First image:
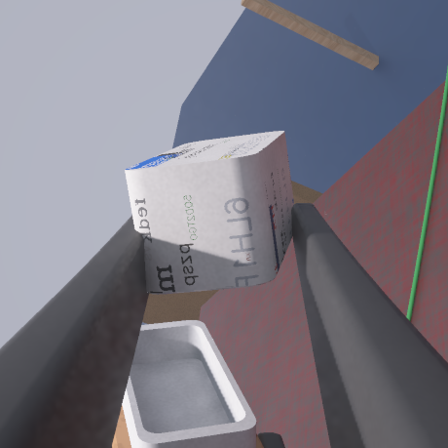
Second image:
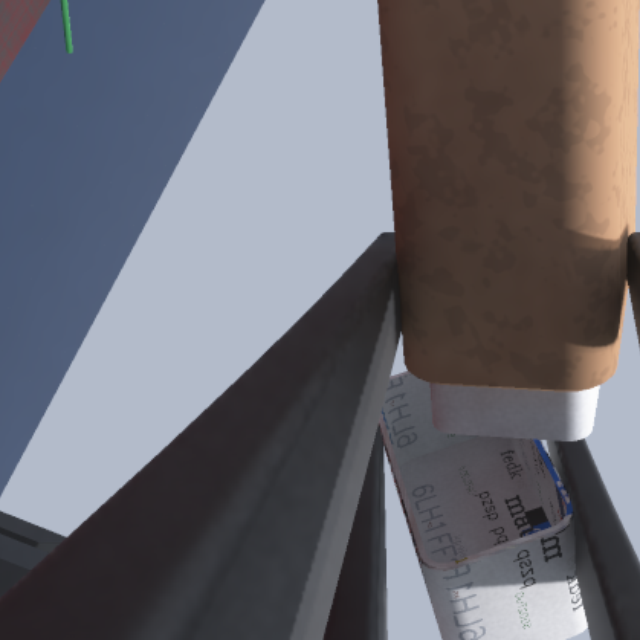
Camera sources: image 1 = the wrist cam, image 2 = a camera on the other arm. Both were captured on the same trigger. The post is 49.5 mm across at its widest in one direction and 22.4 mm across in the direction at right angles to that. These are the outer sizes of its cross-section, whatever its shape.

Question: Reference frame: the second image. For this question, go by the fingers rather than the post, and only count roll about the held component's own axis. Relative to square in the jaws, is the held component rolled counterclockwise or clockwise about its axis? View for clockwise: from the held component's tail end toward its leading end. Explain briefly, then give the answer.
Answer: Across its leading end, its midline runs from (391, 469) to (532, 422)
Square in the fingers, that would run from (390, 460) to (535, 430)
So it's rolled about 10° clockwise
Answer: clockwise
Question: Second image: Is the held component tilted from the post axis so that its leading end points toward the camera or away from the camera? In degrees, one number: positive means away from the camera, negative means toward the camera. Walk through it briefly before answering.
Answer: Leading end at (462, 445)
20 mm back along its center line: (483, 529)
If it were straight, that would be at (467, 539)
The difference has a component of 8.0 px away from the camera
At about 3.6 px/mm, that's 8.0 / 3.6 = 2.2 mm
Its tail end leans asin(2.2 / 20) = 6° that way, so its leading end points toward the camera
Answer: -6
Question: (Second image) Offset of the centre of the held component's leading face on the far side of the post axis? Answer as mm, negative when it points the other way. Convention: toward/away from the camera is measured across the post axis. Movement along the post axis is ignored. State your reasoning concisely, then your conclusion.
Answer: The second image: leading end at (462, 445), post at (533, 348)
The first image: leading end at (230, 254), post at (176, 371)
Let g be the gap along the axis, d the offset away from the second image's camera, and s the offset to the right in the second image
s ≈ -12.1 mm
In the second image it looks 16.3 mm out along the axis: 0.87 g - 0.49 d - 0.02 s = 16.3
In the first image it looks 24.4 mm out along the axis: 0.88 g + 0.48 d = 24.4
Solving: g = 23.2 mm, d = 8.4 mm
Answer: 8.4
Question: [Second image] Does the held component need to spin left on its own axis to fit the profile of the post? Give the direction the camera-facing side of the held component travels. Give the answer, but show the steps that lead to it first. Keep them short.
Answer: Across its leading end, its midline runs from (391, 469) to (532, 422)
Matched to the post, that would run from (392, 447) to (535, 443)
So it's rolled about 25° right
Answer: yes
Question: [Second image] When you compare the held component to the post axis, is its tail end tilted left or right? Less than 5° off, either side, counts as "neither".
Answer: right
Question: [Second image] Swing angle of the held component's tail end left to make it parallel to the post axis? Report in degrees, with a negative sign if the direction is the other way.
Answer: 8
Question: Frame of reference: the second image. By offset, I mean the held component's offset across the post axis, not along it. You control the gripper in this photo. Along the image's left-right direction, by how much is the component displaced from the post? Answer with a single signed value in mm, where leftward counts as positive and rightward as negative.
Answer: +12.1 mm
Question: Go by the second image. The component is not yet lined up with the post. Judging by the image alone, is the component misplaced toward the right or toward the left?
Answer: Toward the left
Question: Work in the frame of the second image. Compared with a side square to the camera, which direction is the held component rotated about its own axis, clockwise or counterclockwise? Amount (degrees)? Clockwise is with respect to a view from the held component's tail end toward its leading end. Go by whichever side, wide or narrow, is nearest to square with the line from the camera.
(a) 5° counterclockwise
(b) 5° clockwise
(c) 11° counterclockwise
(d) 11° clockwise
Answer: b
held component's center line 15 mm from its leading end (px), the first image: (220, 186)
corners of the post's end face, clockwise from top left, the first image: (111, 328), (201, 318), (260, 427), (140, 446)
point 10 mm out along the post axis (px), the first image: (175, 328)
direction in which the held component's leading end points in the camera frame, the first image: [0.14, 0.98, 0.17]
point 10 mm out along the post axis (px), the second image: (534, 403)
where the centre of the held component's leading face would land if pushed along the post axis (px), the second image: (456, 325)
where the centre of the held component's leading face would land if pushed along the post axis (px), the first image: (230, 351)
